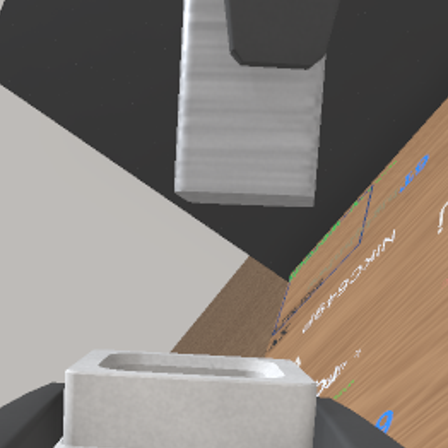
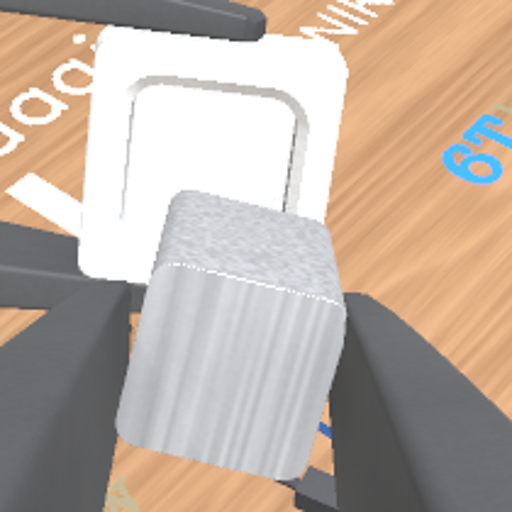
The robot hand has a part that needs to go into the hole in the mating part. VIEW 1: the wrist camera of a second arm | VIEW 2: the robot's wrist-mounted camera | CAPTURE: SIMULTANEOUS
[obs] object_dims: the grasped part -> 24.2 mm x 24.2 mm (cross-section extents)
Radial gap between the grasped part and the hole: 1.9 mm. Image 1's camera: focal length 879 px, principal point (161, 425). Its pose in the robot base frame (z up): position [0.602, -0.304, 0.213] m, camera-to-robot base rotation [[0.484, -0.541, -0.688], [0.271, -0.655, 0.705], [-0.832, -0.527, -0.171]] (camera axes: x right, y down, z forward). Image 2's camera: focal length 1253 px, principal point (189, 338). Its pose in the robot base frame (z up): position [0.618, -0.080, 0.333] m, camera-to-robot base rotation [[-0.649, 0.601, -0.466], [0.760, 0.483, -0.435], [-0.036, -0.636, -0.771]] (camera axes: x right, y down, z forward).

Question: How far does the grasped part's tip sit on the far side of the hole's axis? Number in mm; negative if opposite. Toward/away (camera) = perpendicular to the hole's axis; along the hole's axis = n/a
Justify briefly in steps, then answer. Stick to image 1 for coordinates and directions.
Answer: Image 1: tip at (246, 199), hole at (191, 364)
Image 2: tip at (234, 281), hole at (206, 176)
Let g be the gap along the axis, d the offset away from image 1's camera, and s the offset to the right in image 1
s ≈ 8.2 mm
In image 1 it looks 30.5 mm out along the axis: 0.99 g + 0.1 d = 30.5
In image 2 it looks 6.6 mm across the axis (right is positive): 1.0 d + 0.01 s = 6.6
Solving: g = 30.1 mm, d = 6.5 mm
So: +6.5

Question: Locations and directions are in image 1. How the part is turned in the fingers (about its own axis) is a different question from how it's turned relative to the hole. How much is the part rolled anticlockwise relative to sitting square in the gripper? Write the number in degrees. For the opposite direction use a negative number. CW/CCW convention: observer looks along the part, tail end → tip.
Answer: -11

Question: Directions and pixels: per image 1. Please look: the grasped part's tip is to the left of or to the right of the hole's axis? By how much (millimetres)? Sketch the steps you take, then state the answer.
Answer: Tip at (246, 199), hole at (191, 364)
Gap along the axis ≈ 30.0 mm
Pushed straight in, it lands at (236, 363)
Its miss has a component of 44.4 px to the right
Scale that way ≈ 5.41 px/mm
Offset = 44.4 / 5.41 = 8.2 mm
So: 8.2 mm right

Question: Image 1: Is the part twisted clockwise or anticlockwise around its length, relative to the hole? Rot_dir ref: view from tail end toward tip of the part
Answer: clockwise
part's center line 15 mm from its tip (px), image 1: (252, 113)
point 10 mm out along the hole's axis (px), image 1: (194, 309)
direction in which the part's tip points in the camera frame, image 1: [-0.05, 0.98, 0.17]
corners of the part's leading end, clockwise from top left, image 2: (173, 184), (335, 224), (292, 374), (137, 336)
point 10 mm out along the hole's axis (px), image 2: (204, 190)
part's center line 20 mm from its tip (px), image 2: (232, 326)
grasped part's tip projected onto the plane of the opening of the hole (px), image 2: (237, 228)
